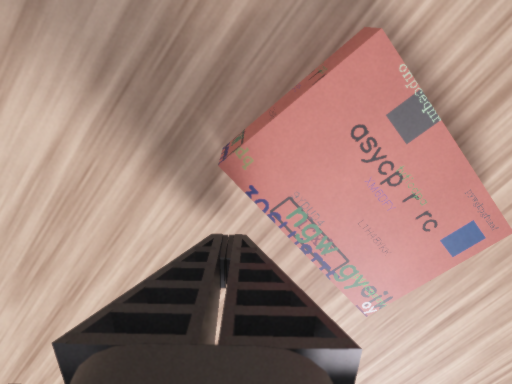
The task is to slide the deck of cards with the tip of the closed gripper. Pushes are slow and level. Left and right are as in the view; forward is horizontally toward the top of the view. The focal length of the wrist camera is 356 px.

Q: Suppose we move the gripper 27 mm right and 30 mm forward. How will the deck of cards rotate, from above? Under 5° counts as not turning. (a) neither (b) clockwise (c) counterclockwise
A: b

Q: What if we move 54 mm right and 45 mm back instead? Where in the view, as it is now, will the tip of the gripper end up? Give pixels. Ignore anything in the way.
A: (344, 327)

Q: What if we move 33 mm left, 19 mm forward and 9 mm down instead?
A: (149, 199)
